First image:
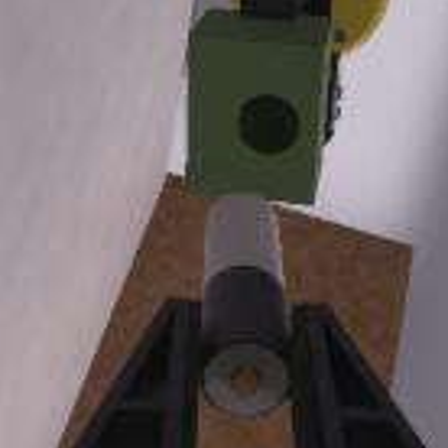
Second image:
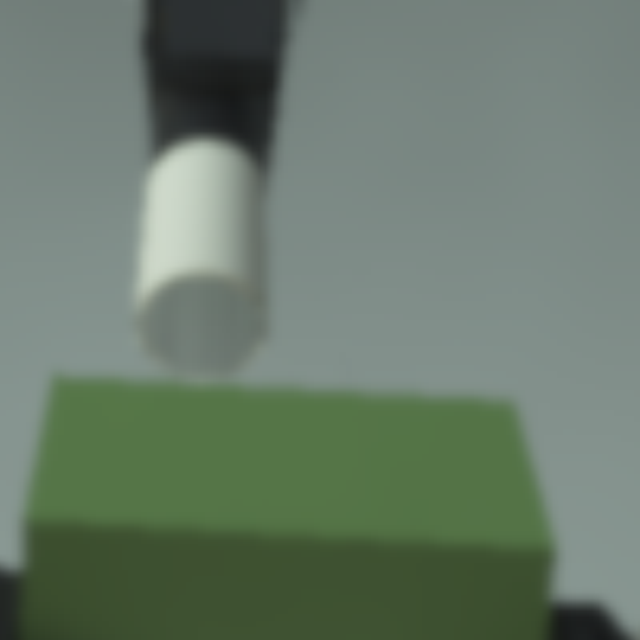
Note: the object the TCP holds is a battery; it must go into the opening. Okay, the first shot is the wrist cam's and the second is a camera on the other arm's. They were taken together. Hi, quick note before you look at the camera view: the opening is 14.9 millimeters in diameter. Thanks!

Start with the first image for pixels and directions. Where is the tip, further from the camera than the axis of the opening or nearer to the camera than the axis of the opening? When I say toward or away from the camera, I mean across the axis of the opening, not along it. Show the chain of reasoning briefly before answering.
The first image: tip at [241, 223], opening at [268, 125]
The second image: tip at [202, 327], opening at [271, 506]
Let g be the gap along the axis, d the offset away from the first image's camera, and s the offset to the right in the first image
s ≈ 1.6 mm
In the first image it looks 20.3 mm out along the axis: 0.38 g + 0.92 d - 0.01 s = 20.3
In the second image it looks 18.9 mm out along the axis: 0.5 g - 0.15 d + 0.85 s = 18.9
Solving: g = 37.1 mm, d = 6.8 mm
Answer: Further

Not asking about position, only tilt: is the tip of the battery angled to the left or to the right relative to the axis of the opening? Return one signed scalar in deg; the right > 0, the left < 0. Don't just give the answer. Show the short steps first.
Tip at [241, 223]
50 mm back along its center line: [246, 380]
If it were straight, that would be at [191, 372]
The difference has a component of 54.3 px to the right
At about 6.65 px/mm, that's 54.3 / 6.65 = 8.2 mm
Its tail end leans asin(8.2 / 50) = 9° that way, so its tip points to the left
Answer: -9
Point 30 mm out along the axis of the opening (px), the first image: [249, 178]
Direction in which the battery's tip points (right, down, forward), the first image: [0.03, -0.35, 0.94]
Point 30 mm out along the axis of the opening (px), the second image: [267, 357]
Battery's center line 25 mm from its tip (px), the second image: [206, 207]
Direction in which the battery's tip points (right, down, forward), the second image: [-0.04, 0.48, -0.87]
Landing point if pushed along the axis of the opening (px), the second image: [193, 503]
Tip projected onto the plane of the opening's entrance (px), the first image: [266, 152]

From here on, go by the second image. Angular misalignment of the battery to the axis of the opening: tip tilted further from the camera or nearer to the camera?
Further

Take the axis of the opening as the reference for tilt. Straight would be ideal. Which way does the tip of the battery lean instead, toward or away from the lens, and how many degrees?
Away from the lens, 10°
